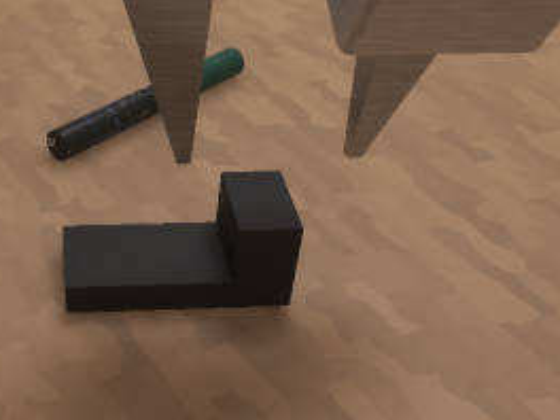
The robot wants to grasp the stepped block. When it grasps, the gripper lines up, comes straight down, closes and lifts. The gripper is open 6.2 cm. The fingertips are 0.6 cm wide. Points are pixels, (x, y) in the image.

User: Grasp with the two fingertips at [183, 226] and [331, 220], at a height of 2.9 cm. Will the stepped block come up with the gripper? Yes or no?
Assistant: Yes
